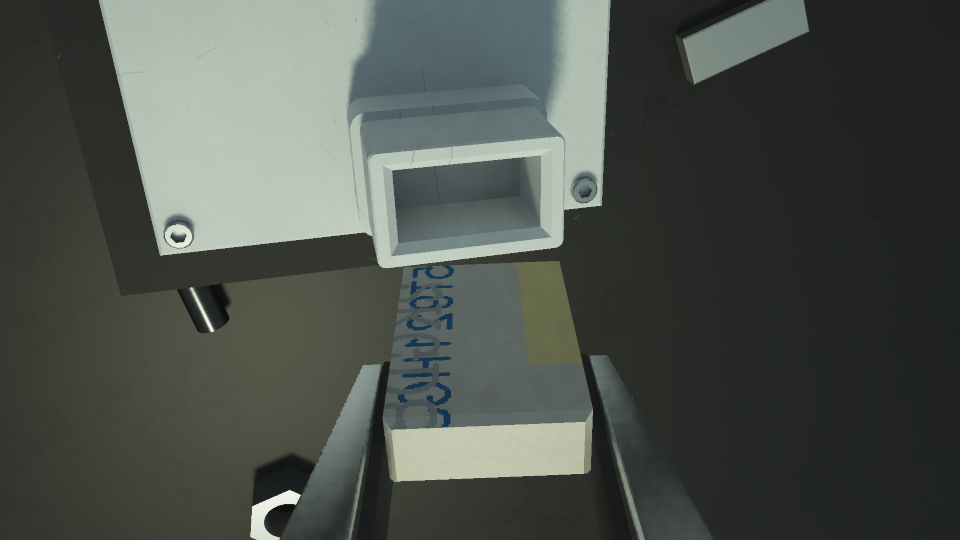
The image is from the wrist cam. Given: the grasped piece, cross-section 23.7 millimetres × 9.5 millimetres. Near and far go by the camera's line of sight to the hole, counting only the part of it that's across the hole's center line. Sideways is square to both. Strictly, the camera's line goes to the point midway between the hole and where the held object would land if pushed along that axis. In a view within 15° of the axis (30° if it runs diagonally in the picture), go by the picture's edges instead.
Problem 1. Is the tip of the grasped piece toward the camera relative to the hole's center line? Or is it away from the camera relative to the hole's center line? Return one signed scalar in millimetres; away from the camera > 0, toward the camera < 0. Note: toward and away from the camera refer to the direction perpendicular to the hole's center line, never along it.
-3.2
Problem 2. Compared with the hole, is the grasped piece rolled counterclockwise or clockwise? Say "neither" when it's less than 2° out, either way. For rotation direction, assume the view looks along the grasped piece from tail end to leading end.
neither
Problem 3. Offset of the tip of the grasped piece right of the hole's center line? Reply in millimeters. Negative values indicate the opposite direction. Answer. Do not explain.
-4.7
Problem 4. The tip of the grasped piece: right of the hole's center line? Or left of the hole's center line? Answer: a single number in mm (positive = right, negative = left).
-4.7
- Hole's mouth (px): (470, 202)
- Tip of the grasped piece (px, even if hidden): (482, 288)
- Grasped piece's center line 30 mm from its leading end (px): (487, 408)
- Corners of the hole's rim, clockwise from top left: (393, 173), (543, 158), (543, 230), (399, 247)
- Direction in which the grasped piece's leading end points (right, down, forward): [-0.02, -0.47, 0.88]
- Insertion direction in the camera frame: [-0.21, -0.45, 0.87]
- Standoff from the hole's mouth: 37.3 mm
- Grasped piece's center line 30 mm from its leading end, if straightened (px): (533, 400)
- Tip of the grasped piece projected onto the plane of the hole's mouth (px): (443, 199)
